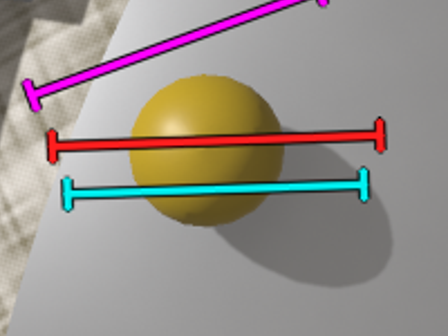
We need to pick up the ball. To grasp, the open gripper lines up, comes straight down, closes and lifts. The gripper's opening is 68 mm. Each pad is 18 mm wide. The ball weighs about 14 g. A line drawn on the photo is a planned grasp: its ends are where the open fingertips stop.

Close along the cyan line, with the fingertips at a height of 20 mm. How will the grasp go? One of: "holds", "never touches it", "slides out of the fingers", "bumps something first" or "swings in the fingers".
holds
